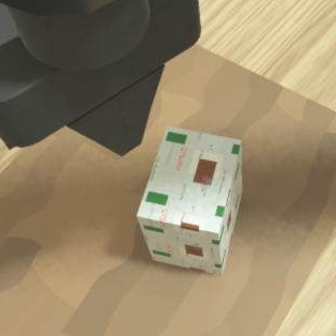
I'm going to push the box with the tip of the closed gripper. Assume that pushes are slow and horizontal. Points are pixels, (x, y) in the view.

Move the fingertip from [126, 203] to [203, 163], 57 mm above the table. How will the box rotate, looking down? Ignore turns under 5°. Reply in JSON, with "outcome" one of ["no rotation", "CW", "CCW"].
{"outcome": "CW"}
